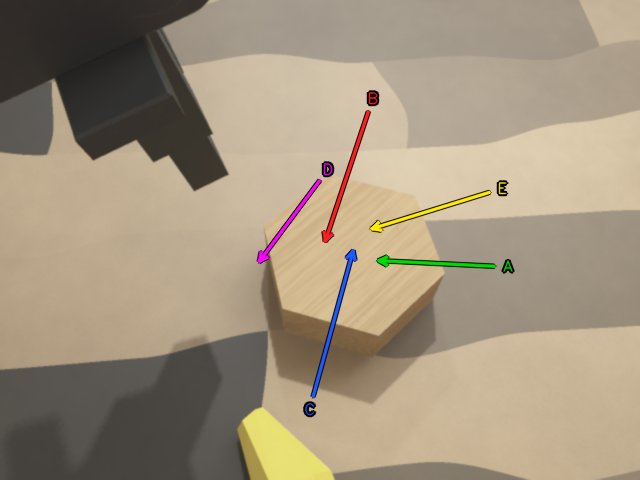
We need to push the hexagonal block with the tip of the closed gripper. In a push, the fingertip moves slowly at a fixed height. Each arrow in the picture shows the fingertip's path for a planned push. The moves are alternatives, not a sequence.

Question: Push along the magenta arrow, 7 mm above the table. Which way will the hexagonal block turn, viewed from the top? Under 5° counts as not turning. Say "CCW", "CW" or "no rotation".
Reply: CCW

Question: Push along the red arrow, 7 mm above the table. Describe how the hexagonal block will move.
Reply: It slides, and turns counterclockwise by about 25° (seen from above).
